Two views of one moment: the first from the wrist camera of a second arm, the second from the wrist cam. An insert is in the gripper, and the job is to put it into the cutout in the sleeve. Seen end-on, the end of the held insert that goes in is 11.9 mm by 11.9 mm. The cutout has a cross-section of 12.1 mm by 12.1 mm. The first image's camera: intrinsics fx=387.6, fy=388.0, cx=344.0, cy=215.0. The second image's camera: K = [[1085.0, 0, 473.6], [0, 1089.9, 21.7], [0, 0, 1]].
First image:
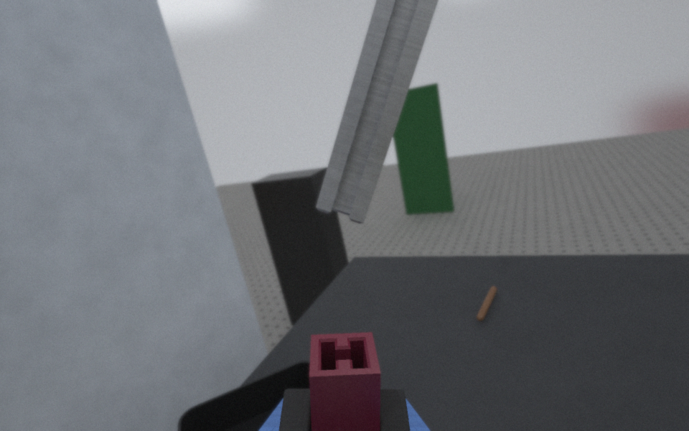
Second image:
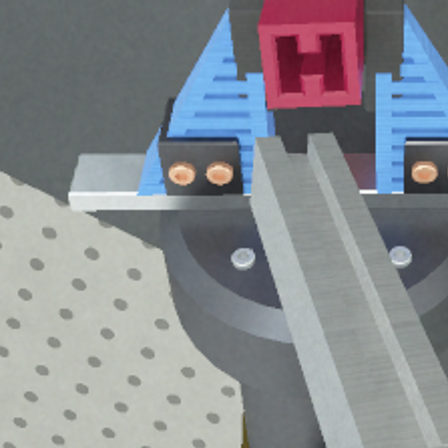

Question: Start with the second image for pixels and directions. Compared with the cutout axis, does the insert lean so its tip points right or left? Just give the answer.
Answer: Left
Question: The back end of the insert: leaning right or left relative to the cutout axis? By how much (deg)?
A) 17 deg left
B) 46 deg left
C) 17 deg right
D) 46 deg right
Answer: C
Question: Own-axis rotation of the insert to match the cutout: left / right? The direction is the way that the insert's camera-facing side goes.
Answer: Left
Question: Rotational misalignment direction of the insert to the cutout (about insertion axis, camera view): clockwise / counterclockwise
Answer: clockwise
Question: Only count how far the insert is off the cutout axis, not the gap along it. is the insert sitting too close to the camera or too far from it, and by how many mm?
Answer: too close to the camera, 3.8 mm
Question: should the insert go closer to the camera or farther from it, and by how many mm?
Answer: farther from the camera, 3.8 mm
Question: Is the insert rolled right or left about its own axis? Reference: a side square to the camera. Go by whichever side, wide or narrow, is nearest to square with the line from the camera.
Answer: Right
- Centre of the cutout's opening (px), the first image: (343, 352)
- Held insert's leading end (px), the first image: (341, 211)
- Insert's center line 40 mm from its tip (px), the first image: (394, 45)
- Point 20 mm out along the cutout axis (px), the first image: (342, 285)
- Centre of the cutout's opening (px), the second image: (310, 66)
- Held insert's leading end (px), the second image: (290, 165)
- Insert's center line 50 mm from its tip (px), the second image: (382, 403)
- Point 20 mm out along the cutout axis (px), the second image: (300, 123)
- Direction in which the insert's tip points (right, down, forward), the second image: [-0.35, -0.44, 0.82]
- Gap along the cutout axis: 38.2 mm
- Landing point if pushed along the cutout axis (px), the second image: (310, 47)
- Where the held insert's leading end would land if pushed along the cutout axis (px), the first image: (343, 343)
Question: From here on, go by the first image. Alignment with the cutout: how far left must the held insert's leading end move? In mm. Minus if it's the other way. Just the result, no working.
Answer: 0.2
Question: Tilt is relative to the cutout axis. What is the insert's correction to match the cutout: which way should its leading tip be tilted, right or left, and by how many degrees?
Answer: Right, 18 degrees
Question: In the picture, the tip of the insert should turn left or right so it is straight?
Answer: right
